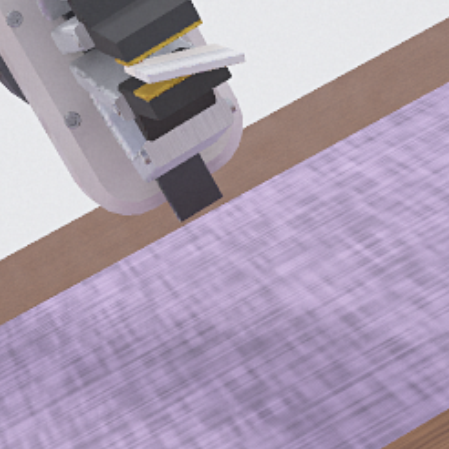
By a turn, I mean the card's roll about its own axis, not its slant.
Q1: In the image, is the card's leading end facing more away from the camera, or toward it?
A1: toward

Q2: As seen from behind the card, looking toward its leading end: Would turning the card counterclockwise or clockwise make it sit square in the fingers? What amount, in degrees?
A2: clockwise, 18°

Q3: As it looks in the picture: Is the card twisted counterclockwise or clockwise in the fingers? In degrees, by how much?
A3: clockwise, 18°
